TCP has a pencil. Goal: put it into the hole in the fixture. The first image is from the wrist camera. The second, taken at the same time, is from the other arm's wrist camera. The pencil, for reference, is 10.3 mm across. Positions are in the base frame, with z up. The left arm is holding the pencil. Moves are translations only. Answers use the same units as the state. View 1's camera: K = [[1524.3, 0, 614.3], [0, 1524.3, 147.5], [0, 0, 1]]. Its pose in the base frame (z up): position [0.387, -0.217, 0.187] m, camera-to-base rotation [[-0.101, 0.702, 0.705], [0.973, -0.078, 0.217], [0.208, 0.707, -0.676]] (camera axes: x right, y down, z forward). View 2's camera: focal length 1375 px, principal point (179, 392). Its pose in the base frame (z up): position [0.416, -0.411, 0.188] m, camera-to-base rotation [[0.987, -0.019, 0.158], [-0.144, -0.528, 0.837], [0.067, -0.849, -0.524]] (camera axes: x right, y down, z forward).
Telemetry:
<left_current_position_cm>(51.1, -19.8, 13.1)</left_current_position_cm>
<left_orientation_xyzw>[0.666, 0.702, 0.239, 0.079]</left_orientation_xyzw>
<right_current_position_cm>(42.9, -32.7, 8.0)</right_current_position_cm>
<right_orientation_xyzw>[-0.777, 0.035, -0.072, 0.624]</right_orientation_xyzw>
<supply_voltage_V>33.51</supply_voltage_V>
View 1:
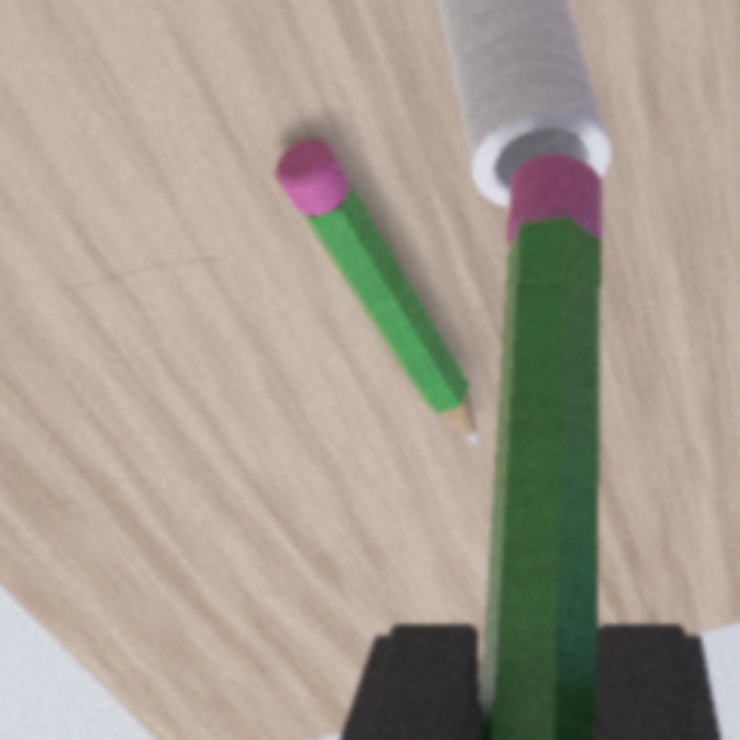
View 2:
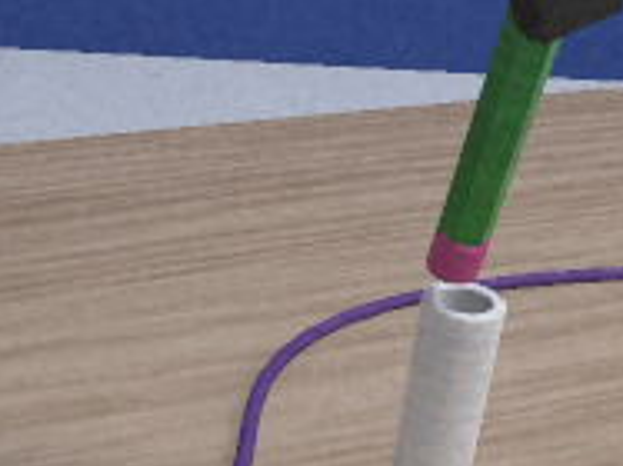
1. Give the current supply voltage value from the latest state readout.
33.51 V
